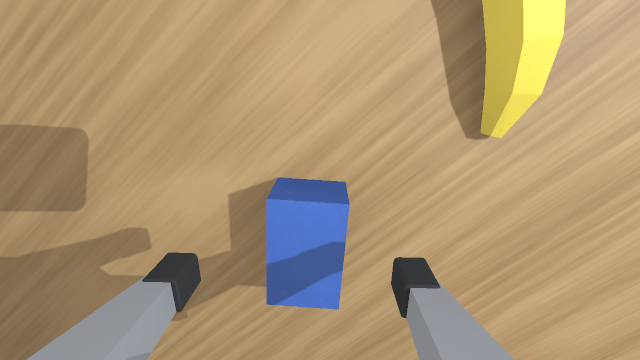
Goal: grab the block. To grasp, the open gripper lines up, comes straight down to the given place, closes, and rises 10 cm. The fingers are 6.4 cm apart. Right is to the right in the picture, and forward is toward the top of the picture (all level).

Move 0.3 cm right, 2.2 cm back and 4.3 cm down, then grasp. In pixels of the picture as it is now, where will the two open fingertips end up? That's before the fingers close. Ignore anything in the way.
(248, 251) and (376, 254)

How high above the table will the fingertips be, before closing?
0.6 cm

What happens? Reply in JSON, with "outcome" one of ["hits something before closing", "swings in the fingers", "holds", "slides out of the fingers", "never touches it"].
{"outcome": "holds"}

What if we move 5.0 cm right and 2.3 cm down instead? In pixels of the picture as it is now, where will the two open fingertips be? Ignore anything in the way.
(344, 235) and (504, 238)

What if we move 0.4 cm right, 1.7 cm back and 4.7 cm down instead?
(251, 238) and (377, 241)
